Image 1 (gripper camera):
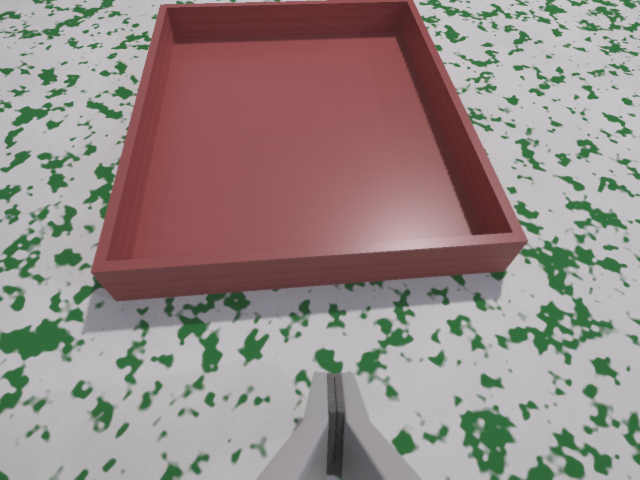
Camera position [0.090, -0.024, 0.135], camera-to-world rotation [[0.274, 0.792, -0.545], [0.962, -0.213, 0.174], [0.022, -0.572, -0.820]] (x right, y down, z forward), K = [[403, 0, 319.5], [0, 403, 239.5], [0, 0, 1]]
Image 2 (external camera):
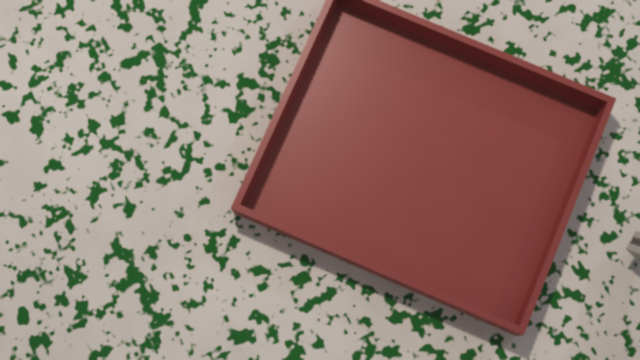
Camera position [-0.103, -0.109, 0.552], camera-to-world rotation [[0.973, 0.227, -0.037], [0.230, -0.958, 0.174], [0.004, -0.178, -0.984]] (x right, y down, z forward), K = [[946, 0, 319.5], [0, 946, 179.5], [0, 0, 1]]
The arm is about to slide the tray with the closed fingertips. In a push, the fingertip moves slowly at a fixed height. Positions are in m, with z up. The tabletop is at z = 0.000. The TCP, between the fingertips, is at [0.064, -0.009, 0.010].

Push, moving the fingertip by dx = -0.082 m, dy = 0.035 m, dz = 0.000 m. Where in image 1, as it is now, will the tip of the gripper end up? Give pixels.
[355, 181]

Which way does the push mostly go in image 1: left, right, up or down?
up

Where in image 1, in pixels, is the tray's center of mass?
[300, 121]

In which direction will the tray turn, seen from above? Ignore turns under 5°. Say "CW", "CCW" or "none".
CCW
